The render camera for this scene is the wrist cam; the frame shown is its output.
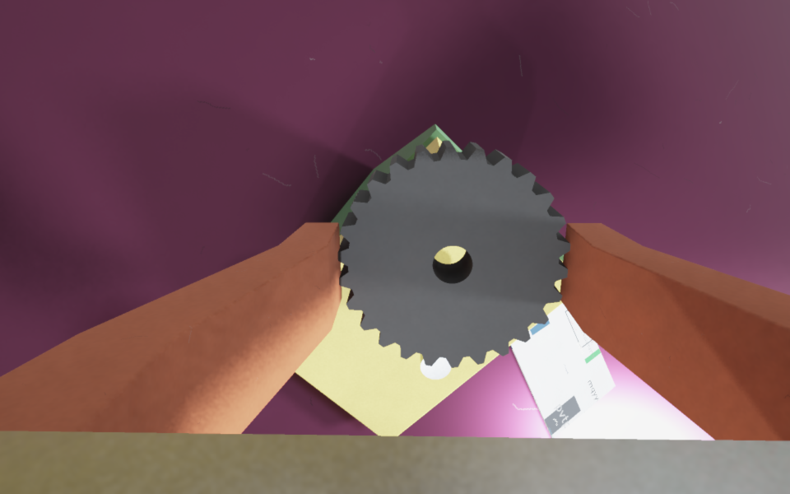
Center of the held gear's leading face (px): (448, 247)
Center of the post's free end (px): (435, 366)
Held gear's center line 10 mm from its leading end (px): (451, 259)
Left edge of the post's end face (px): (420, 368)
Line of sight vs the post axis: 35.6°
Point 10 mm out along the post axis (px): (437, 388)
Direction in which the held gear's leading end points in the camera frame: [0.03, -0.30, 0.95]
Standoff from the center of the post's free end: 2.3 mm
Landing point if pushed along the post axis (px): (447, 243)
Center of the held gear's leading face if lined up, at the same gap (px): (436, 371)

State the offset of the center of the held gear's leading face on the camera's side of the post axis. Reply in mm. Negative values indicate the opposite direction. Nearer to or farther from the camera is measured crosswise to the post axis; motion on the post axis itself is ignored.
37.7

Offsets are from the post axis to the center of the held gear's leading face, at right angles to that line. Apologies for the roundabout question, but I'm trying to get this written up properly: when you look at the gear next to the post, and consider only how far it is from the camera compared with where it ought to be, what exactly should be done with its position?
Move it farther from the camera

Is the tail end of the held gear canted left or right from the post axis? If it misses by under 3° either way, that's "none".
none

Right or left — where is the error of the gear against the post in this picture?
Right

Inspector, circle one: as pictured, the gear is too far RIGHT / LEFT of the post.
Right

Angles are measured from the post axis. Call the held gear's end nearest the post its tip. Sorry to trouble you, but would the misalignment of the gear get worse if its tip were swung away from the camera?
Yes
